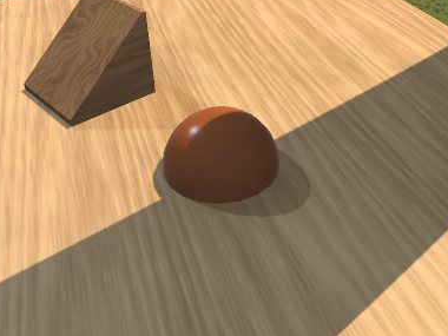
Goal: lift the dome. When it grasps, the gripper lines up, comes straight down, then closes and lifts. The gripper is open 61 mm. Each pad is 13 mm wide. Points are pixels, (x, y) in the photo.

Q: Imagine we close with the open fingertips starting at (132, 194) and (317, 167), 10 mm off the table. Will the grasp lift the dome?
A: No
